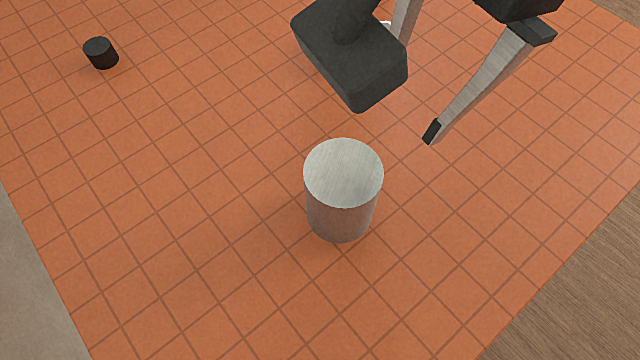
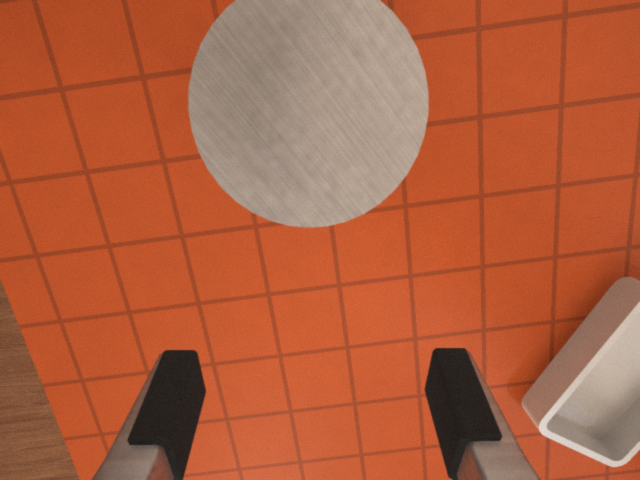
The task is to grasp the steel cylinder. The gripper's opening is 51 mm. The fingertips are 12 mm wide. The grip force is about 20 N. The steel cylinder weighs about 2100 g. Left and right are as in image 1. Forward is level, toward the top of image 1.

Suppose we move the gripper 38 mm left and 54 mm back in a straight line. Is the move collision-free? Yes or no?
Yes
